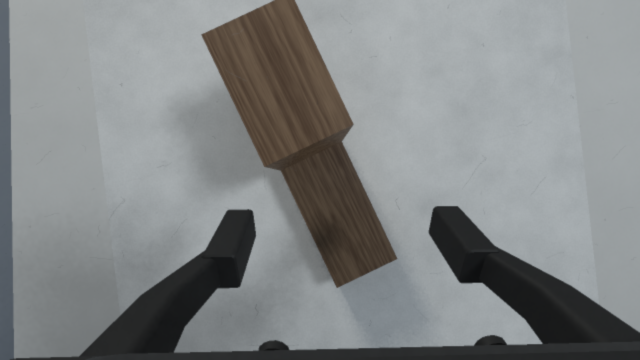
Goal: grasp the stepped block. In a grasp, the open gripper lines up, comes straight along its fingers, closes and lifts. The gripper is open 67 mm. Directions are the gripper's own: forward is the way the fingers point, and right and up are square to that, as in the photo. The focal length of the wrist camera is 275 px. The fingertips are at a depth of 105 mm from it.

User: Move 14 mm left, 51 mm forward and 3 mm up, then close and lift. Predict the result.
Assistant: It slips out as the fingers close.
